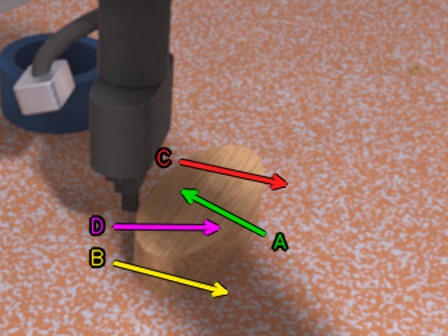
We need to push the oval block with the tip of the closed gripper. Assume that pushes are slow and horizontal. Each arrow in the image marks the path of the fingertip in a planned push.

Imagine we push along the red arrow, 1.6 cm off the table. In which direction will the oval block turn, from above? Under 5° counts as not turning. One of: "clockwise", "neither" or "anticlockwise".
clockwise
